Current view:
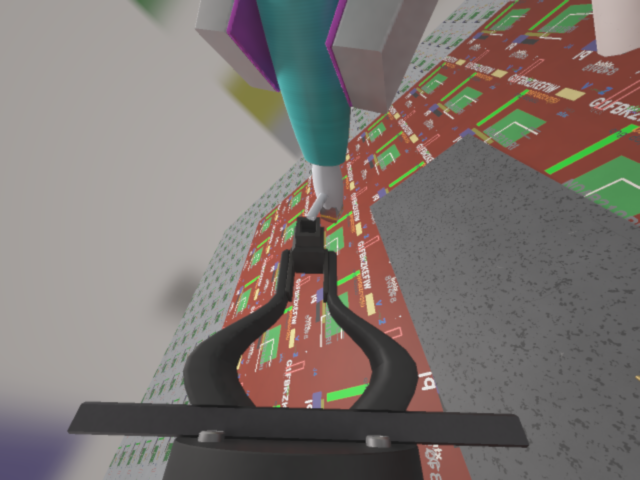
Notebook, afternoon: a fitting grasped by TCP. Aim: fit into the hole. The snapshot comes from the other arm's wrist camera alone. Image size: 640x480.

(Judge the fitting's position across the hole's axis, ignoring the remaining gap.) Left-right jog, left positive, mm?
7.5 mm
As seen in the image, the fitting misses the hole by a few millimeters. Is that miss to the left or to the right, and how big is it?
To the right, 7.5 mm
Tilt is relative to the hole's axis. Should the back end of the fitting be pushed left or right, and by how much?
Right, 8°
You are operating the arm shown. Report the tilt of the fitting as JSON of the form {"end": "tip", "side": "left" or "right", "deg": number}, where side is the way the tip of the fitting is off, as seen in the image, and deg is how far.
{"end": "tip", "side": "right", "deg": 8}
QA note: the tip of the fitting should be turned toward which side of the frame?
Left
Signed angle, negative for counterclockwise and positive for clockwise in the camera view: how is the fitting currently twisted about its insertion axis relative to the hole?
23°
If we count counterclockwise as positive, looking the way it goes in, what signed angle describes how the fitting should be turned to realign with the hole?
23°
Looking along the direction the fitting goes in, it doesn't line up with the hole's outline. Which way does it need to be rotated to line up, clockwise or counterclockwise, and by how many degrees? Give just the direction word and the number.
counterclockwise 23
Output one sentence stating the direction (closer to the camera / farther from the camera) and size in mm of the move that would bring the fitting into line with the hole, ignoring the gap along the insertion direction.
Move it 4.0 mm farther from the camera.
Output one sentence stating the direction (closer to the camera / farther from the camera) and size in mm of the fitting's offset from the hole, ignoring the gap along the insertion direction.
The fitting is 4.0 mm closer to the camera.
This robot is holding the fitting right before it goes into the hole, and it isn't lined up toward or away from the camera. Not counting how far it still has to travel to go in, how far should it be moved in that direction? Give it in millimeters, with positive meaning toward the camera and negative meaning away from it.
-4.0 mm
